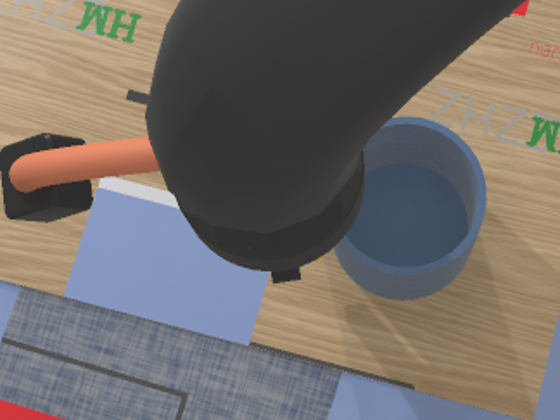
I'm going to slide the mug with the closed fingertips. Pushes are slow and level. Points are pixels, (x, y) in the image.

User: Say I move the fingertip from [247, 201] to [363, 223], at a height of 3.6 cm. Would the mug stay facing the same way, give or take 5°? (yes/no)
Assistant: no

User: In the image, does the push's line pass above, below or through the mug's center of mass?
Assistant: Below it

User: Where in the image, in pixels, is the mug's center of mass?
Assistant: [394, 206]
